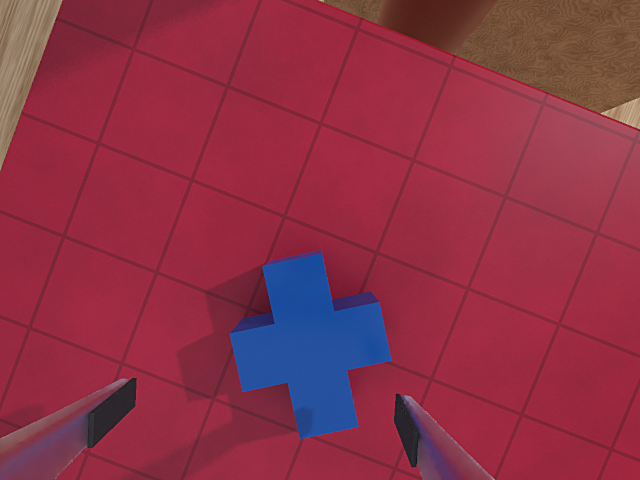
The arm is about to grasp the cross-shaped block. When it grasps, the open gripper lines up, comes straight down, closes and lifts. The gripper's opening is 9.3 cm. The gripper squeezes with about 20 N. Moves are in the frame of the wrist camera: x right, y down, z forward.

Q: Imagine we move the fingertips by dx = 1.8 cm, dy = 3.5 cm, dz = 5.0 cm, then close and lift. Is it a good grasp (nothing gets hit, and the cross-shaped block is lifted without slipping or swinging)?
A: No.
